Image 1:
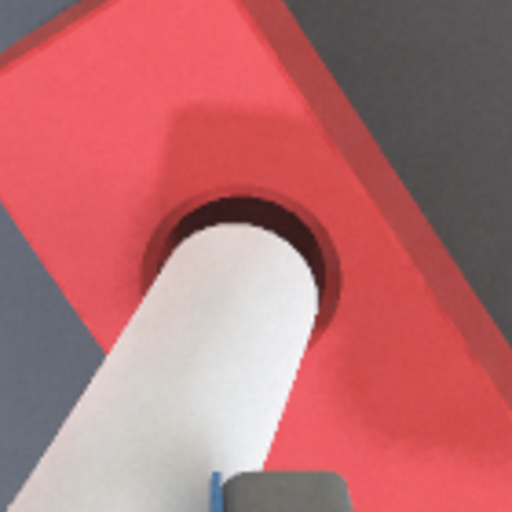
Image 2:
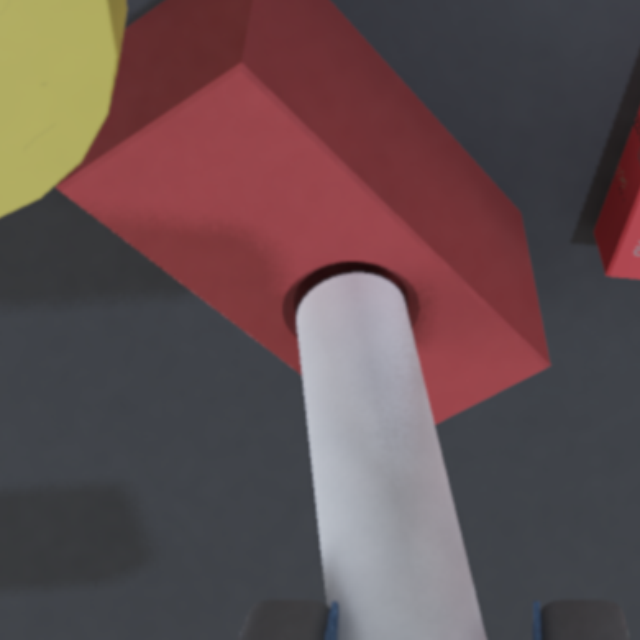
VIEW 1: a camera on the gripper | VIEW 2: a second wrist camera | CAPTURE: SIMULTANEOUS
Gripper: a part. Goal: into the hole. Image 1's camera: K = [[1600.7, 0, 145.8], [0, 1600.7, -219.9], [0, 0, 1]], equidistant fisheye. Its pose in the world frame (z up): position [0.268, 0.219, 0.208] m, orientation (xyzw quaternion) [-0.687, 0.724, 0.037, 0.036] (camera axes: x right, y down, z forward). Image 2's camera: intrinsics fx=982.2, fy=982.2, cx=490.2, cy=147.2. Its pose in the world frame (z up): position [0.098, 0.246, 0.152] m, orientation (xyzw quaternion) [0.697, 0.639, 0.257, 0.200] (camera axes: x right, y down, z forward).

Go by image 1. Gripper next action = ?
Swing the part's back end 7 degrees right and 5 degrees toward the camera, pivoting on its leading end. Move the part 1.1 mm toward the camera. Then slide it straight in.
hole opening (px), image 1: [240, 280]
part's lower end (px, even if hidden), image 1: [239, 294]
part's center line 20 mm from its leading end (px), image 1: [202, 371]
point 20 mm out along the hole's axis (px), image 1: [230, 344]
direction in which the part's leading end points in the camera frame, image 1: [0.23, -0.07, 0.97]
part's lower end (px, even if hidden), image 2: [351, 311]
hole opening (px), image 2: [351, 310]
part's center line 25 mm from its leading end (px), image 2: [372, 432]
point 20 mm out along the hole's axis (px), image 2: [350, 412]
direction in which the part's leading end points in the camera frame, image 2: [-0.23, -0.54, 0.81]
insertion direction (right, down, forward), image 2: [-0.10, -0.61, 0.79]
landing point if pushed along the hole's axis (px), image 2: [351, 305]
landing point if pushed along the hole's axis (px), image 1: [240, 290]

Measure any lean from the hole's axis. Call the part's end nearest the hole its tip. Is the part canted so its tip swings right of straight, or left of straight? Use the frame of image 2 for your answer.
Left

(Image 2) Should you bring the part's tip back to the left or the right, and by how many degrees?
The right, 7°
